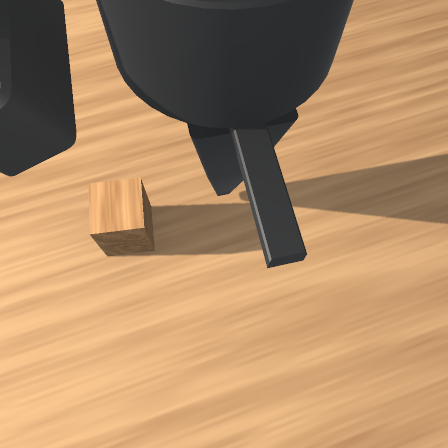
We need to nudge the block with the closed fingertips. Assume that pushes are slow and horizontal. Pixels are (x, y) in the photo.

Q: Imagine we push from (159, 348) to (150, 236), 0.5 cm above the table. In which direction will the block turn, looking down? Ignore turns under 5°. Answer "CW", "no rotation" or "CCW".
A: CCW
